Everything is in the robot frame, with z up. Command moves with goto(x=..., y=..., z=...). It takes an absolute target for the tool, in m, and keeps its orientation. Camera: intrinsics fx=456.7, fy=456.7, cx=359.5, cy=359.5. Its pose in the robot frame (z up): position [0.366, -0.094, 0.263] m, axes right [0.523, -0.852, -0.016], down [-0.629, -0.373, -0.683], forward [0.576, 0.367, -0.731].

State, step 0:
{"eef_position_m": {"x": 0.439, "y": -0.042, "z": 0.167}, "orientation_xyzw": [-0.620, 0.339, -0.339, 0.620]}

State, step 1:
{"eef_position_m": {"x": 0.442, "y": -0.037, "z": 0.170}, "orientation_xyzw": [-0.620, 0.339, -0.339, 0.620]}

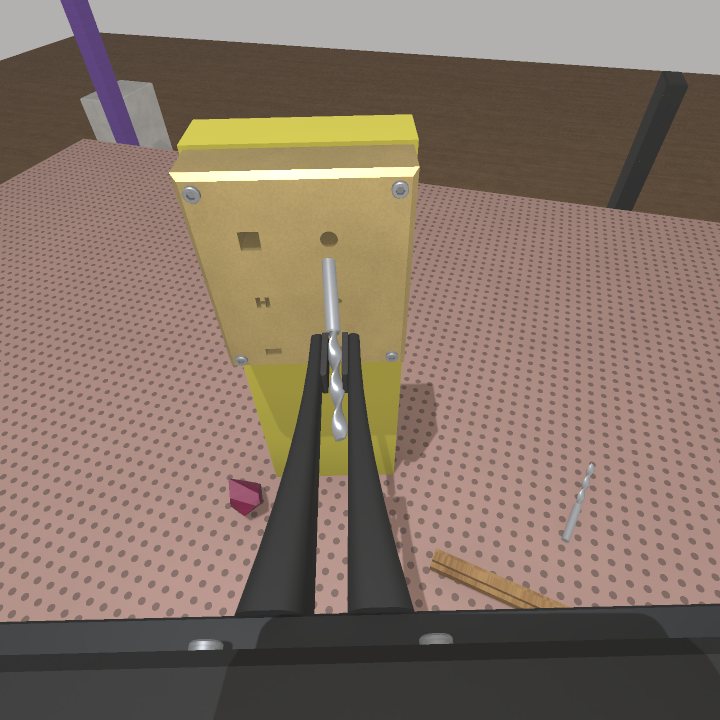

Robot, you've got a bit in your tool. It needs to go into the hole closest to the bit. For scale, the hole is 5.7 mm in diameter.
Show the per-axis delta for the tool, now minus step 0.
{"x": 0.003, "y": 0.005, "z": 0.003}

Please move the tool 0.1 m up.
goto(x=0.442, y=-0.037, z=0.270)
